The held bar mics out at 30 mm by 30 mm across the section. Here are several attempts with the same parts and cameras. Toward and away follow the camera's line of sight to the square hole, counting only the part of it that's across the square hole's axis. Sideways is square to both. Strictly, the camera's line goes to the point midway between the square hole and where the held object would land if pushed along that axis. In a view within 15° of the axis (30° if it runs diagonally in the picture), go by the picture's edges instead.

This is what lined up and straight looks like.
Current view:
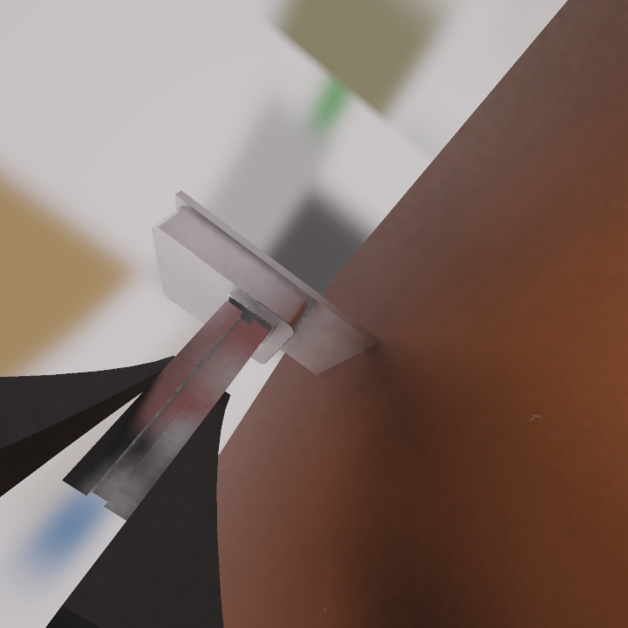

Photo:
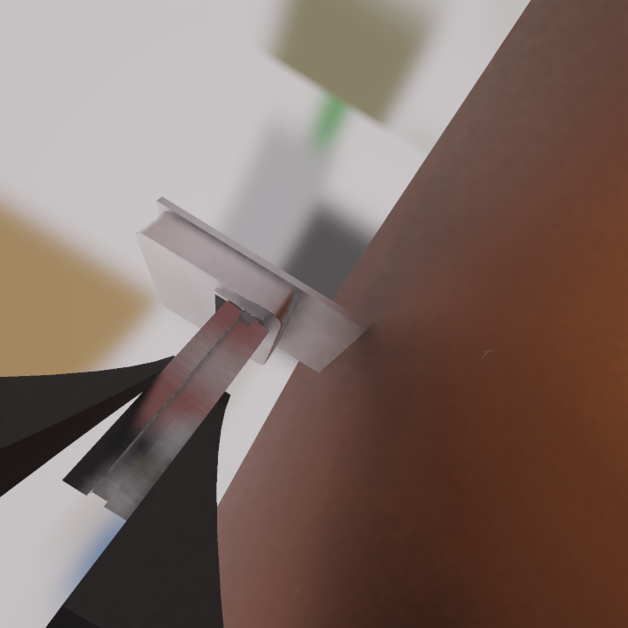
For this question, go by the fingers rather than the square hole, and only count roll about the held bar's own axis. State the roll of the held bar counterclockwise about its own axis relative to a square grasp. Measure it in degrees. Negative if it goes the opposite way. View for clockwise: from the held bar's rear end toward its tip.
0
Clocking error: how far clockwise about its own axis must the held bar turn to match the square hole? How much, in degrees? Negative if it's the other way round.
-6
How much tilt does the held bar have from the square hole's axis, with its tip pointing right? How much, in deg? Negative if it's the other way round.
2
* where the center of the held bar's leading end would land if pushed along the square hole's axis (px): [245, 323]

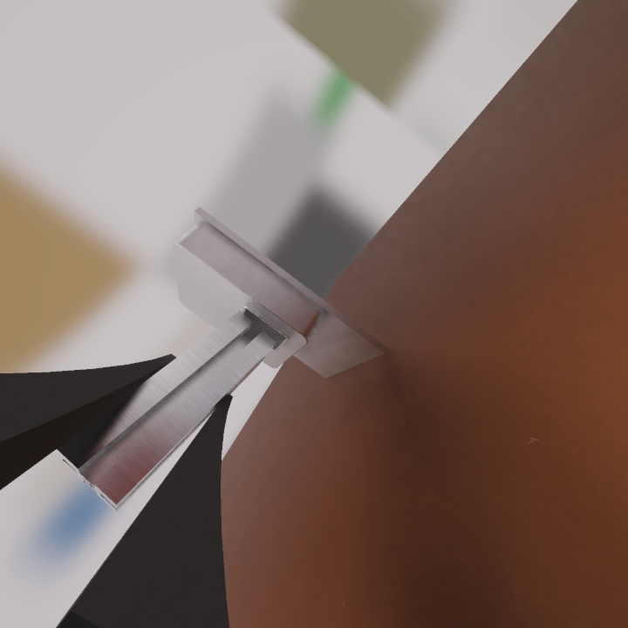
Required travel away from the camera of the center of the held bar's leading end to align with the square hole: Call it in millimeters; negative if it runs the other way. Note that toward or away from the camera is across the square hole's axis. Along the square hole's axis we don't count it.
-3.7
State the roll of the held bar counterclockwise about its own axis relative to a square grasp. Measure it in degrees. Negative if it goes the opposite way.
1
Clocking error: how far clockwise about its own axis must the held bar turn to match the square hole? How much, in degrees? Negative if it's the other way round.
2
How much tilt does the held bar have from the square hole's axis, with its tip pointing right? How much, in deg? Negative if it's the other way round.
9
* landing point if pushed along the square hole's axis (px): [257, 330]
